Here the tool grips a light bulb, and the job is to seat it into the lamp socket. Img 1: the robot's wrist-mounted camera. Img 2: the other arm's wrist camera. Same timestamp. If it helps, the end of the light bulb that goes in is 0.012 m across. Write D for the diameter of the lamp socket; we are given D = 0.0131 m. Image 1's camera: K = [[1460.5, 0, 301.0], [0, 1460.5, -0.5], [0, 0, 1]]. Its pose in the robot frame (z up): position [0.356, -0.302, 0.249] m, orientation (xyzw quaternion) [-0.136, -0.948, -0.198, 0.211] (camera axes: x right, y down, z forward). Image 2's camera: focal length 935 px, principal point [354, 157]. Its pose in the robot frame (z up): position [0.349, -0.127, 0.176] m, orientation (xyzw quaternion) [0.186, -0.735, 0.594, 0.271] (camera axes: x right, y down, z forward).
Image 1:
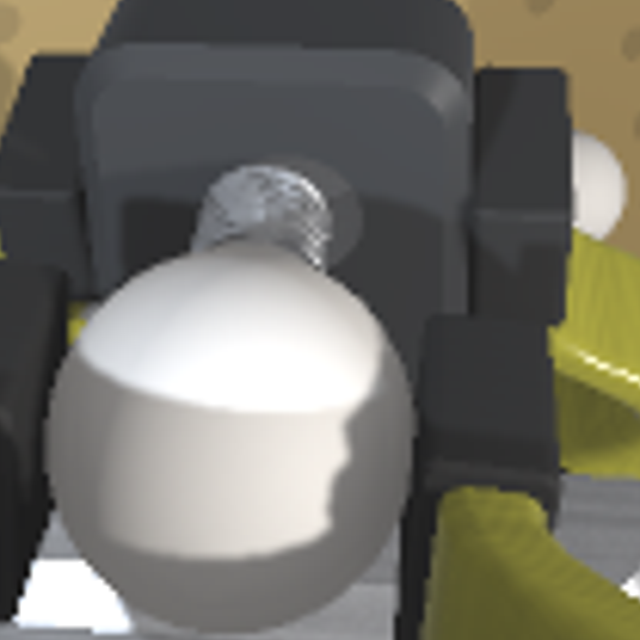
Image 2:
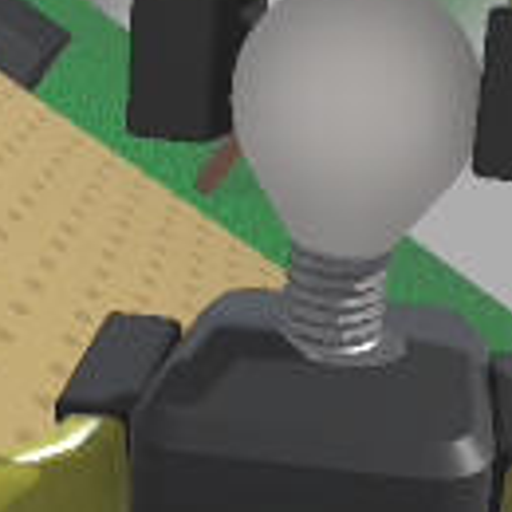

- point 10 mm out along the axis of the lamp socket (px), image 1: [277, 284]
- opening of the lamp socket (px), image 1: [291, 216]
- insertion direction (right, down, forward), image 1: [0.12, -0.45, 0.88]
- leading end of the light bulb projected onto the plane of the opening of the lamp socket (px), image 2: [329, 339]
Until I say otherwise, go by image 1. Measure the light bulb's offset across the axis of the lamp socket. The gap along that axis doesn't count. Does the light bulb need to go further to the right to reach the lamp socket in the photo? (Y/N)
Y
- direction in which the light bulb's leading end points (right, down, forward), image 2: [-0.12, 0.97, 0.23]
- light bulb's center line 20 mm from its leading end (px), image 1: [242, 363]
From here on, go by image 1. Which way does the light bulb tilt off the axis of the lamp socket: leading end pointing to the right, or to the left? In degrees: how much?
left, 3 deg
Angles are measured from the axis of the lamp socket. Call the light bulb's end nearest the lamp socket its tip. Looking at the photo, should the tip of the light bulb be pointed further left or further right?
It should be pointed further right.
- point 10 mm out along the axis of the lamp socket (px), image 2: [354, 259]
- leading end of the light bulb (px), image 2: [329, 335]
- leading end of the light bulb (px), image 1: [265, 215]
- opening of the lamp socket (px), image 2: [349, 341]
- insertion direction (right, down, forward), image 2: [-0.07, 0.97, 0.22]
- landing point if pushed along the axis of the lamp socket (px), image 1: [266, 213]
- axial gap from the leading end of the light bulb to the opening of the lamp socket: 0.4 mm
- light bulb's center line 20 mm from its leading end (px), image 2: [349, 169]
